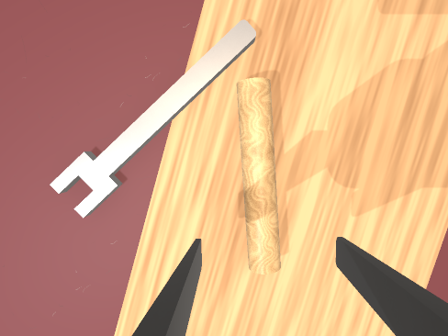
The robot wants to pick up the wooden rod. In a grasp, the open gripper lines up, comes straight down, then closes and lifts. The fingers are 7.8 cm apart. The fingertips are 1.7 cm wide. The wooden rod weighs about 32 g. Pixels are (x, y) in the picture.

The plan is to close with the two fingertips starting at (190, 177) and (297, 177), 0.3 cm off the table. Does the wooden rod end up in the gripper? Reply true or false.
true
